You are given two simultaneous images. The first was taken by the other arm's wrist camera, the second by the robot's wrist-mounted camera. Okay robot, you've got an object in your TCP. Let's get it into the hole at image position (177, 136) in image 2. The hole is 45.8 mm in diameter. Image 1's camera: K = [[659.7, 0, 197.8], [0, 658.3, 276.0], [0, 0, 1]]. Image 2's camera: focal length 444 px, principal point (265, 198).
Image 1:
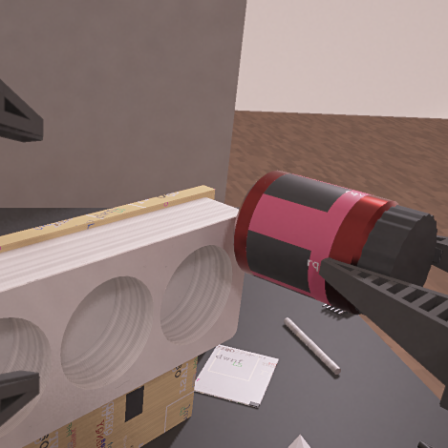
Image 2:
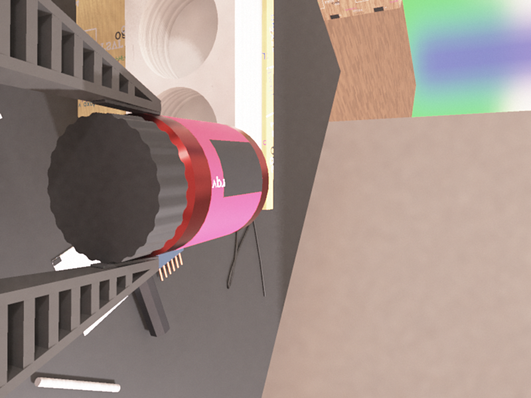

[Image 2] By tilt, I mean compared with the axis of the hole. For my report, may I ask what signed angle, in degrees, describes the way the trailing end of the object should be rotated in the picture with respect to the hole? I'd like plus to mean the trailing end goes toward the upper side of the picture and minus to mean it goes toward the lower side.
+2°

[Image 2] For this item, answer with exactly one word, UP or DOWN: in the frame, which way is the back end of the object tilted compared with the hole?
DOWN

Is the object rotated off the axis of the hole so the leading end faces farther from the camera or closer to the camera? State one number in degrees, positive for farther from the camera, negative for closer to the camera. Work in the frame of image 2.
1

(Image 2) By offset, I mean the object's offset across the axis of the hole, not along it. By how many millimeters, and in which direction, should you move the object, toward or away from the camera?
35.1 mm away from the camera

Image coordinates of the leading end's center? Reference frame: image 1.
(262, 222)

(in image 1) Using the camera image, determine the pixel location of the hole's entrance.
(198, 296)

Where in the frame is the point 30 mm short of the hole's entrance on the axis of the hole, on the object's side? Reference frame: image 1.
(254, 323)

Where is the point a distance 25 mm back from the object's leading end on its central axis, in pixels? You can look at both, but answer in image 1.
(314, 239)

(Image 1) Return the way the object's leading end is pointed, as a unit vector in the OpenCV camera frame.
[-0.77, -0.31, 0.56]

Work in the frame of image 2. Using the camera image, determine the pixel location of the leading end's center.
(222, 179)

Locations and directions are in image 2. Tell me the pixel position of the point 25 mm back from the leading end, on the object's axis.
(185, 182)

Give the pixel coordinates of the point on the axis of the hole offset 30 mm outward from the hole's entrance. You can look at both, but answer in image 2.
(130, 130)

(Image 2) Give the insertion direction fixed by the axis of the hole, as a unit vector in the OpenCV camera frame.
[0.45, -0.04, 0.89]

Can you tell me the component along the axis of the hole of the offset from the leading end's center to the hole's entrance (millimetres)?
13.7

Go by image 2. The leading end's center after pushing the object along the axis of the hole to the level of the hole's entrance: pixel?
(239, 179)

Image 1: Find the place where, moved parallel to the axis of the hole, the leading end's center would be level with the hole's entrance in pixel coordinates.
(236, 212)
